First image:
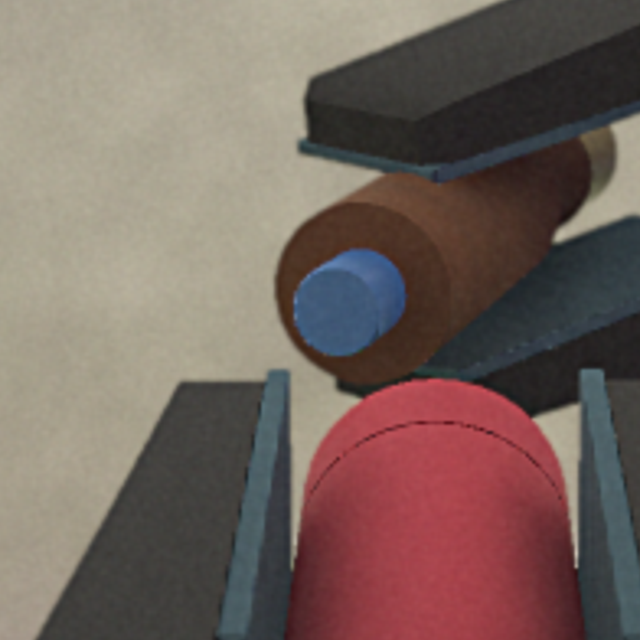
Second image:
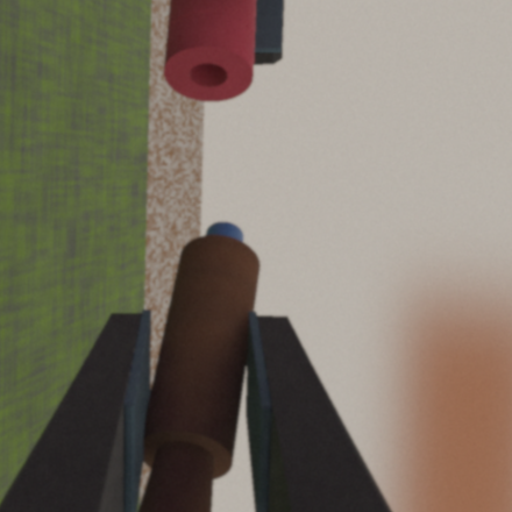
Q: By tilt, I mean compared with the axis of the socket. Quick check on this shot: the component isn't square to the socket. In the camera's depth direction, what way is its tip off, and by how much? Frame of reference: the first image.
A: Toward the camera, 3°
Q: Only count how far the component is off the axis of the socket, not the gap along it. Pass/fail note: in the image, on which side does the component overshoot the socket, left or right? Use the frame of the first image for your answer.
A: Left
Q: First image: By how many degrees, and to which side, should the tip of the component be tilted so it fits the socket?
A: 15° to the right
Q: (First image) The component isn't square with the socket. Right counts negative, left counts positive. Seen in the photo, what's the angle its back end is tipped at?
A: -15°
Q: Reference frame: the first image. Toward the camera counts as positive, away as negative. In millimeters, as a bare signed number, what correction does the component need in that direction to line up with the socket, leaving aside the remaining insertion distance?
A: -2.8
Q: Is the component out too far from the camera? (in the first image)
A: No
